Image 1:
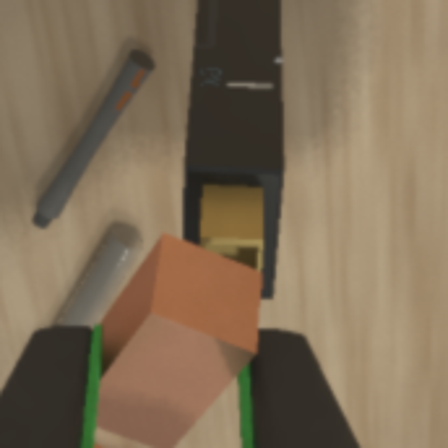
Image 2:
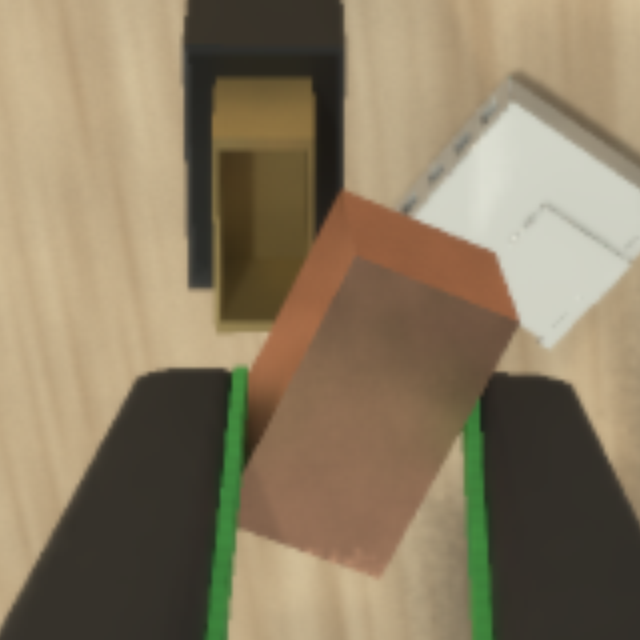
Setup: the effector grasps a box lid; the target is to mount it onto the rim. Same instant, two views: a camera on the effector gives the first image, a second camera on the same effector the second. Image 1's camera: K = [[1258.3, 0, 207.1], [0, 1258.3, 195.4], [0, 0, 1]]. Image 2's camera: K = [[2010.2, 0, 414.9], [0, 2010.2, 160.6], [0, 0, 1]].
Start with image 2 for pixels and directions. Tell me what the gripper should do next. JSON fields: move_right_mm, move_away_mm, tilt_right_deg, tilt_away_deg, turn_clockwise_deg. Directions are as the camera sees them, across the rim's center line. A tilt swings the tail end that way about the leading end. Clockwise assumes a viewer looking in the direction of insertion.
{"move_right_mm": -7.3, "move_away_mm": -5.2, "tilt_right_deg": -3, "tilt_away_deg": 6, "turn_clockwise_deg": -25}

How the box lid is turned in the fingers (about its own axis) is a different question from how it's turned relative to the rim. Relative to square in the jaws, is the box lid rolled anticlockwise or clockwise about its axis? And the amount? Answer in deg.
Clockwise, 25°
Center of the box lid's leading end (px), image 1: [171, 305]
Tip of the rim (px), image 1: [228, 291]
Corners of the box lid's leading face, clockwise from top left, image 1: [163, 230], [262, 270], [179, 372], [87, 338]
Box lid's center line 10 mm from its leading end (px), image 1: [163, 366]
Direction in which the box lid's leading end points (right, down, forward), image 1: [0.09, -0.69, 0.72]
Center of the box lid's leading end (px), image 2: [353, 344]
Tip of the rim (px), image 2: [263, 237]
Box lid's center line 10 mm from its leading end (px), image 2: [364, 402]
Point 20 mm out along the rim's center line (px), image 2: [261, 368]
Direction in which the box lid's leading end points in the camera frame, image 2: [-0.11, -0.36, 0.93]
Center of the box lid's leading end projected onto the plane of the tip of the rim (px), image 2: [350, 288]
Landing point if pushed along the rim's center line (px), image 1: [175, 261]

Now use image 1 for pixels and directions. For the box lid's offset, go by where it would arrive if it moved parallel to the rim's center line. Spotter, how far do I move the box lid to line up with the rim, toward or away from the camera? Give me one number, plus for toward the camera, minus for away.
-4.9 mm

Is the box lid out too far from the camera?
No
